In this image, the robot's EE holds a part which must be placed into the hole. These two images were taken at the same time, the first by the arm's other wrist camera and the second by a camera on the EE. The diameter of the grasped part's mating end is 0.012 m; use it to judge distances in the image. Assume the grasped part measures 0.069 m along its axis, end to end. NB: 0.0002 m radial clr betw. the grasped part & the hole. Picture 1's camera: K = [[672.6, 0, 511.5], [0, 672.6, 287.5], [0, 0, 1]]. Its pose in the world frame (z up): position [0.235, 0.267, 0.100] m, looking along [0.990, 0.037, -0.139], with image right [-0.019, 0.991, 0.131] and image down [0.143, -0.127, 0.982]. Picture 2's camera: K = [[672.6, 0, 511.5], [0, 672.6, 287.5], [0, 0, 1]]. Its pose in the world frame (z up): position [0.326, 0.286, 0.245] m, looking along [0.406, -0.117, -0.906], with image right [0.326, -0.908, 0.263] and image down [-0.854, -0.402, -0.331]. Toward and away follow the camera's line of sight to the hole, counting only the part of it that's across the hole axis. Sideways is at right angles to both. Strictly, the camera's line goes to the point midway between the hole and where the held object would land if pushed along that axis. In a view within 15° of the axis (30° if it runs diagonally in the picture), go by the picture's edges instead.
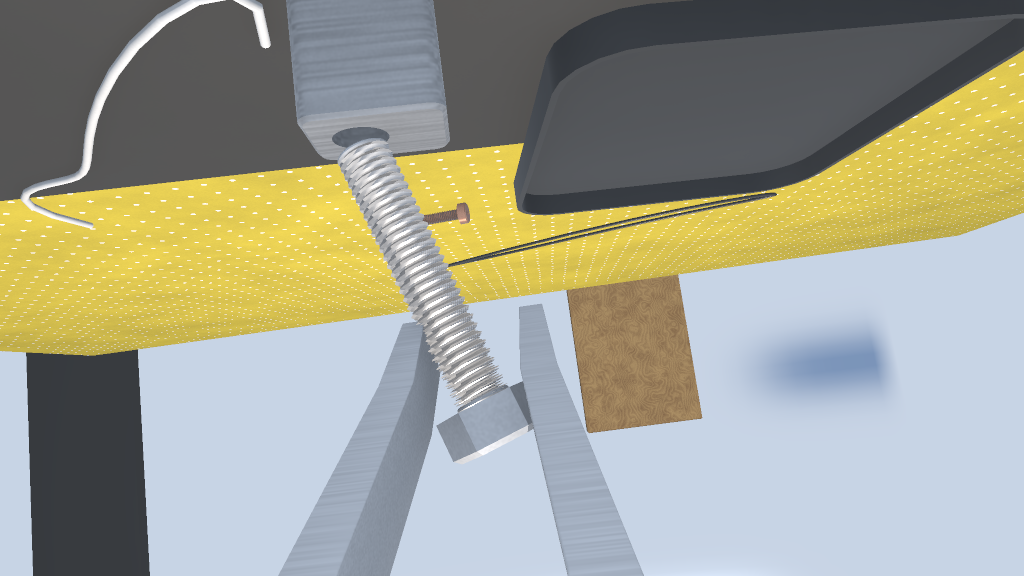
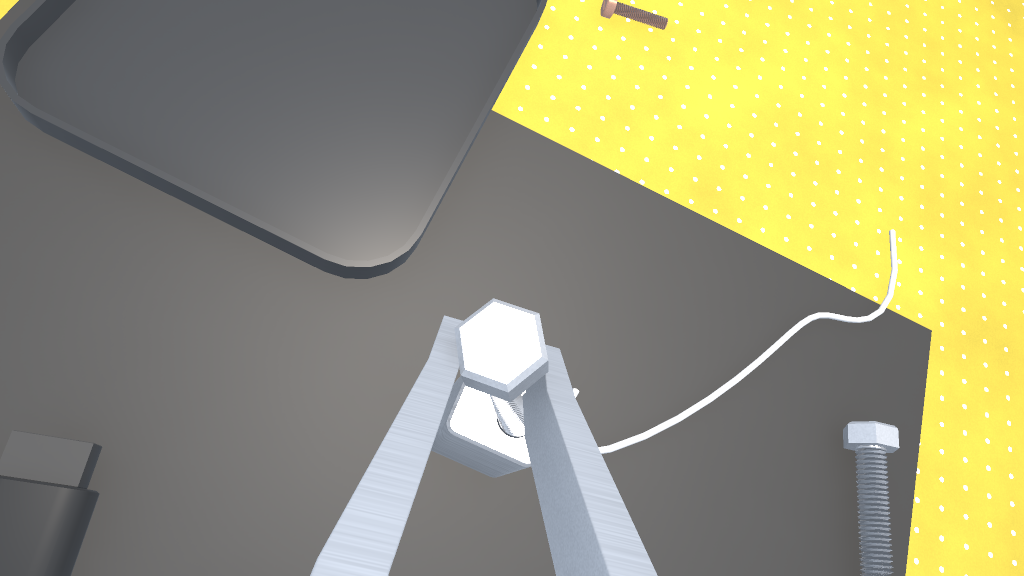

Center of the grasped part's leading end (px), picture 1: (361, 151)
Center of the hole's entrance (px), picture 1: (361, 138)
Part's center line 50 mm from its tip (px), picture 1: (462, 357)
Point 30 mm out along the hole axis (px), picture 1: (375, 272)
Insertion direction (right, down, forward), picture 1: [-0.13, -0.98, 0.14]
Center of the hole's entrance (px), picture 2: (515, 417)
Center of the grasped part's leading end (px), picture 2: (518, 418)
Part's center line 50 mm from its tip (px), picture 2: (506, 368)
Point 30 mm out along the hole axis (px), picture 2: (545, 400)
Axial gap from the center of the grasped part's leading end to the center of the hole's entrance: 3.4 mm
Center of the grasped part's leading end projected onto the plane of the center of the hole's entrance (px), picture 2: (515, 419)
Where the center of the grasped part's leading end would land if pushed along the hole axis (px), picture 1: (360, 136)
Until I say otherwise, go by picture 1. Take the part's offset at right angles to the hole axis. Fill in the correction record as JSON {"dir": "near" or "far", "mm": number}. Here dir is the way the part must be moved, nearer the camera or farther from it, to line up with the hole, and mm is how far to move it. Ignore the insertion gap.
{"dir": "far", "mm": 0.7}
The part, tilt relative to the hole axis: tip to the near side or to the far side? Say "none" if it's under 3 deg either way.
Far side
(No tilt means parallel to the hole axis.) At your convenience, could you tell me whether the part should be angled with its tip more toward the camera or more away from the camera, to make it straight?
Toward
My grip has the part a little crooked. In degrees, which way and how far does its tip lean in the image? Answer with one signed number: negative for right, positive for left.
19°
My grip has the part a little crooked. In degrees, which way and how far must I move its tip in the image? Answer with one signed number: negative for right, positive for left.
-19°
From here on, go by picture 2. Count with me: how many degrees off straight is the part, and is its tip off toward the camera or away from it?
14 degrees, away from the camera.
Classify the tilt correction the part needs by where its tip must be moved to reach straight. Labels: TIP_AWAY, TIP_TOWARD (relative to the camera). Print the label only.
TIP_TOWARD
